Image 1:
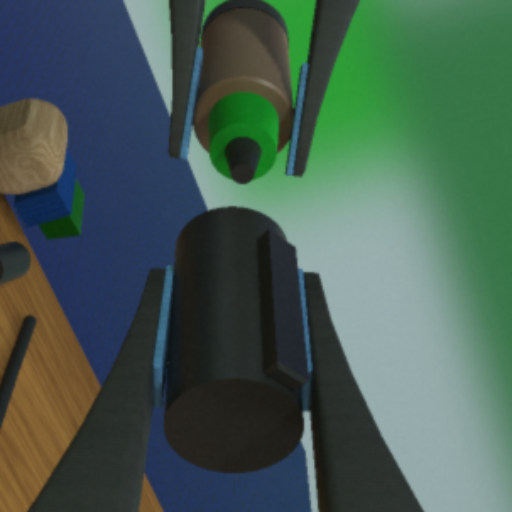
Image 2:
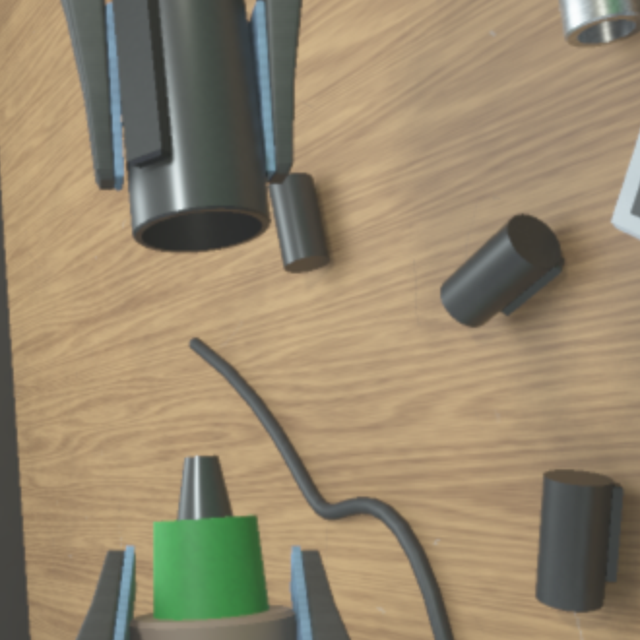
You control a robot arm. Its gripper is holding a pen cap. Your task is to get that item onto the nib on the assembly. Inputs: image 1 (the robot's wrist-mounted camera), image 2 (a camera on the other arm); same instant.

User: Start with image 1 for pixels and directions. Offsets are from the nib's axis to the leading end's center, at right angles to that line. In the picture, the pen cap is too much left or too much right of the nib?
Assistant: Too much left
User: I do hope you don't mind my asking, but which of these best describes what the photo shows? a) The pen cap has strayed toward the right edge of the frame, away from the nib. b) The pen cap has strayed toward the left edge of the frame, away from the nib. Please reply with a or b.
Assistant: b
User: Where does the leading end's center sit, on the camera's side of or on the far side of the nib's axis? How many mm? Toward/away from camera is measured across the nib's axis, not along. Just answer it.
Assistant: 3.7 mm to the camera's side
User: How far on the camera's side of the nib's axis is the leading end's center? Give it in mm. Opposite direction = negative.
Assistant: +3.7
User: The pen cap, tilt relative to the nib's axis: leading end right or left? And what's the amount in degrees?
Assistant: 2 deg left
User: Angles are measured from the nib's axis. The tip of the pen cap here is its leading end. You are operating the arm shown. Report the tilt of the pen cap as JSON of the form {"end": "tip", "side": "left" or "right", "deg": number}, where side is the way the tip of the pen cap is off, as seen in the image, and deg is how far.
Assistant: {"end": "tip", "side": "left", "deg": 2}
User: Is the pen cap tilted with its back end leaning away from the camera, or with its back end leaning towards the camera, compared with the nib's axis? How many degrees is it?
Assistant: 4 deg away
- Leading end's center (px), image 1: (231, 249)
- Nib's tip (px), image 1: (242, 174)
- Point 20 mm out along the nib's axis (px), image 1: (241, 241)
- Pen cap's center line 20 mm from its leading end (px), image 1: (233, 348)
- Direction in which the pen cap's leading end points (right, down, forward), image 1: [0.00, -0.52, 0.86]
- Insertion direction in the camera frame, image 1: [0.03, -0.46, 0.89]
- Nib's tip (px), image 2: (201, 456)
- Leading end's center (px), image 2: (202, 232)
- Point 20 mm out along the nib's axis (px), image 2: (191, 297)
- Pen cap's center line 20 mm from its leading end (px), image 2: (186, 82)
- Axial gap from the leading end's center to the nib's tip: 27.3 mm
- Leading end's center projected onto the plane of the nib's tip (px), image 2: (216, 454)
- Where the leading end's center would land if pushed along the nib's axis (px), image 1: (234, 156)
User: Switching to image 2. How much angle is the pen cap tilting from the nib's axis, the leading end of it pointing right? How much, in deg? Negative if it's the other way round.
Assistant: +2
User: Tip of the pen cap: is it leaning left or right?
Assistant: Right.
